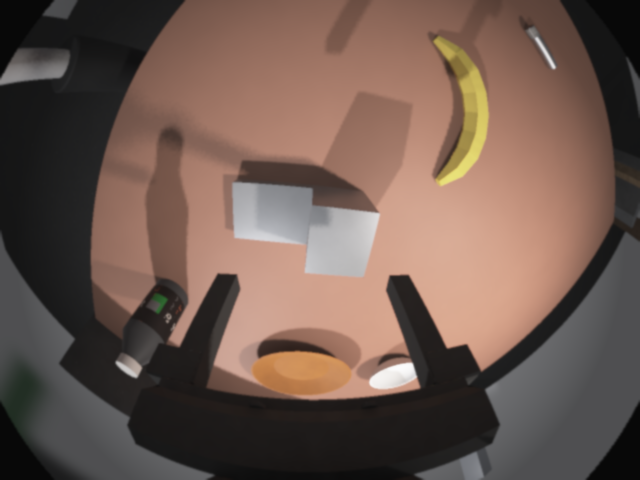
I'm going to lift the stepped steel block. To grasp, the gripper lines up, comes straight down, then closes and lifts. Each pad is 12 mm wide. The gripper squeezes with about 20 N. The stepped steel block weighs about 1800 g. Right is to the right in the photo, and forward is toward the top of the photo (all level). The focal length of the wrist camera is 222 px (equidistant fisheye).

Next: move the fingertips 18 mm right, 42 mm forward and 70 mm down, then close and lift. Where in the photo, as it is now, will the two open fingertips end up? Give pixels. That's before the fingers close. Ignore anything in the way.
[279, 183] and [389, 185]

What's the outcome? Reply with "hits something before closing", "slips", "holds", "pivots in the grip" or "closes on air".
closes on air
